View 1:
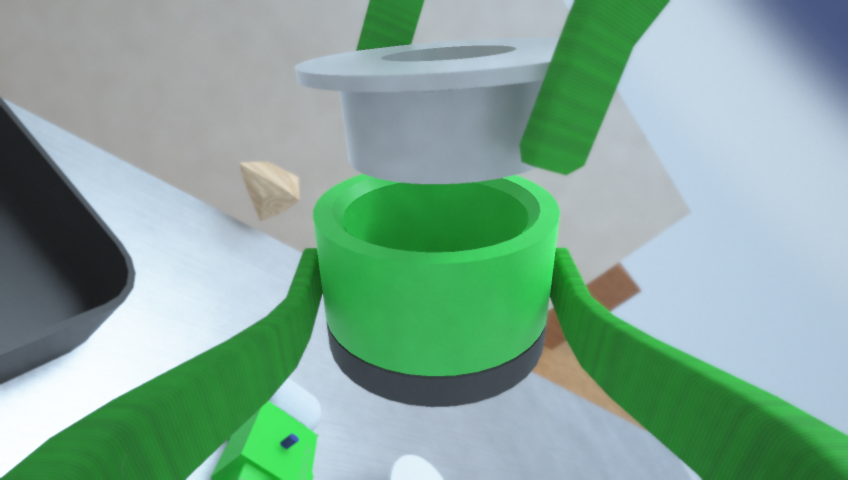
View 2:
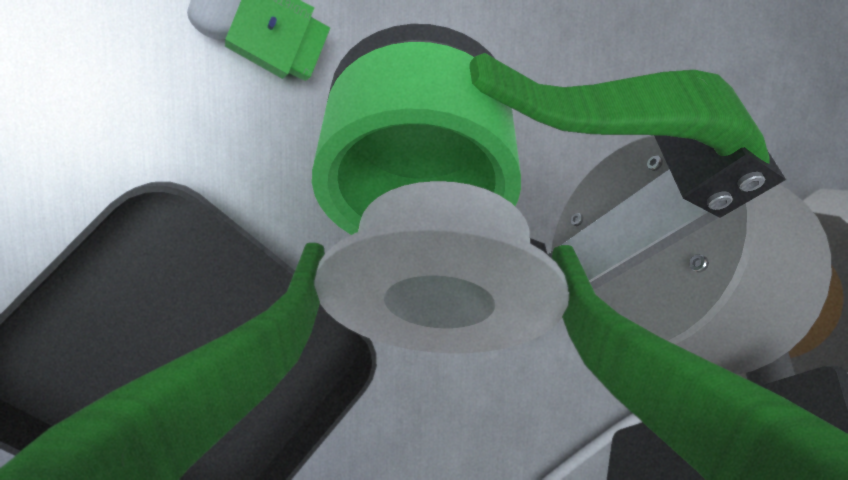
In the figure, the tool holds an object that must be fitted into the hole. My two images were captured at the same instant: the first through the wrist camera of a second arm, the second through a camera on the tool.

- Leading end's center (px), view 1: (452, 149)
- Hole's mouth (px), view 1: (435, 202)
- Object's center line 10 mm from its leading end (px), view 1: (449, 91)
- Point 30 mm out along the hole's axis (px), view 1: (434, 42)
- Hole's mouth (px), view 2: (416, 192)
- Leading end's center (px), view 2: (443, 238)
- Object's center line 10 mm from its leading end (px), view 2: (440, 277)
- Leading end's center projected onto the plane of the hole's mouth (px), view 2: (443, 194)
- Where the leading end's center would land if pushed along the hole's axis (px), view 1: (451, 214)
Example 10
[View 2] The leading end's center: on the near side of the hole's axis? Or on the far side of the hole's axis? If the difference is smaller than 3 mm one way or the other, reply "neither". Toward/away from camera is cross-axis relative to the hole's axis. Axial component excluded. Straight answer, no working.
neither
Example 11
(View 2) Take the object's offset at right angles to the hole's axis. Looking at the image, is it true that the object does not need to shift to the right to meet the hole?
Yes
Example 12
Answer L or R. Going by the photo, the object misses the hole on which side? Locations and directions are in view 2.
R
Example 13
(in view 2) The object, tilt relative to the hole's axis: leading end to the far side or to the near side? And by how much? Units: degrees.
Near side, 2°
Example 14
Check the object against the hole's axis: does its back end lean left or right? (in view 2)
Left
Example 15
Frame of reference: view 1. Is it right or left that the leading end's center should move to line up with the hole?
Left
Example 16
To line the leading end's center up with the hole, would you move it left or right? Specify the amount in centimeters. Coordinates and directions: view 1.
Left, 0.3 cm
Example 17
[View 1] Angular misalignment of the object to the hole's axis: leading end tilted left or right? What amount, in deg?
Right, 3°
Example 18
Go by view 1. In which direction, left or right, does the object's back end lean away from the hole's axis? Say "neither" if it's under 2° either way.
Left
